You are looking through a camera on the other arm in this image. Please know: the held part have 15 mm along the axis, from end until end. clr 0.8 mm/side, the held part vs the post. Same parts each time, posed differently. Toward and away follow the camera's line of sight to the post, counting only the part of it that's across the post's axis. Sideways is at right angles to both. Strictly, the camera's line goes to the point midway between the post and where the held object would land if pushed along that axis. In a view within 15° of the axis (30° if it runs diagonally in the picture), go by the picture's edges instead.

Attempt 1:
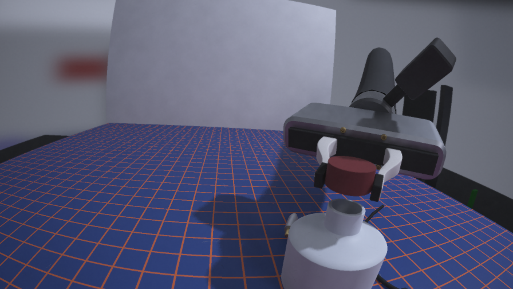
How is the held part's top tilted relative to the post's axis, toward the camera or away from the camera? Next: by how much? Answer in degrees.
2.8° toward
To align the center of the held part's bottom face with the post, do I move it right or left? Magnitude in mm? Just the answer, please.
2 mm right
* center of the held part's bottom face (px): x=348, y=185
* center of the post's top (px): x=346, y=206

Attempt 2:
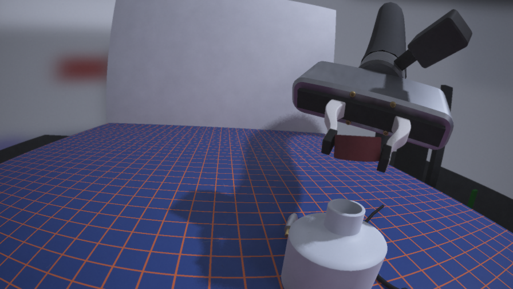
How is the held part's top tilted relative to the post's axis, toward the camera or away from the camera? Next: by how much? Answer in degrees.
7.3° away
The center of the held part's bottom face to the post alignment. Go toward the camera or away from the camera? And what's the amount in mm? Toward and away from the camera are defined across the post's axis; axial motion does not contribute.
8 mm toward
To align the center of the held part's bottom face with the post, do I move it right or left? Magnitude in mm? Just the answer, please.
0 mm
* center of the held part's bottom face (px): x=356, y=158
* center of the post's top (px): x=346, y=206
